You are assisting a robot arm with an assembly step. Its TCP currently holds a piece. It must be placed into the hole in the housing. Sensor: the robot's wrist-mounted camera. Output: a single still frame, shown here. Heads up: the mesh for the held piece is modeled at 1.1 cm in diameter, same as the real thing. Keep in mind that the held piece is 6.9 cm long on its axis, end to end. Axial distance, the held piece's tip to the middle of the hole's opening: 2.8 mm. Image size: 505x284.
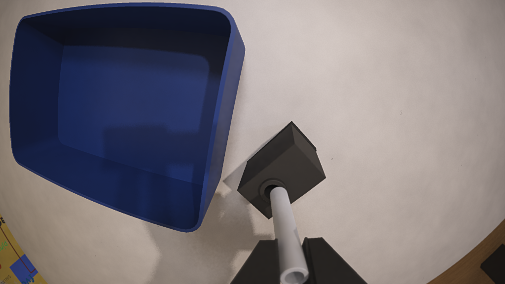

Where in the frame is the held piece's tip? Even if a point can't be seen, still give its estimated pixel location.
[278, 194]
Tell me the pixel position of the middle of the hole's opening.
[273, 192]
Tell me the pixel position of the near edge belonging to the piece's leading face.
[279, 186]
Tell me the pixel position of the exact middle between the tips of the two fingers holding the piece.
[289, 246]
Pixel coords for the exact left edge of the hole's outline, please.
[264, 191]
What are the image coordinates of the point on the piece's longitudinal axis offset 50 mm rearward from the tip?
[288, 246]
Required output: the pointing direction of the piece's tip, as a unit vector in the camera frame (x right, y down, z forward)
[0.02, -0.25, 0.97]
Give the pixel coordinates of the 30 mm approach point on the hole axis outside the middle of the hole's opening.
[270, 221]
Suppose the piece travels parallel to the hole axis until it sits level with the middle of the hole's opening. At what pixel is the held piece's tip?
[278, 192]
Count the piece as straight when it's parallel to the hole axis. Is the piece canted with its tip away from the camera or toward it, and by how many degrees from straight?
Tip away from the camera, 4.2°
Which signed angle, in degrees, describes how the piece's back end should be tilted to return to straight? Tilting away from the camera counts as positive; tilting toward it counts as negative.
+4.2°
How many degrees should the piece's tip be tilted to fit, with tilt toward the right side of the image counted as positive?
6.1°
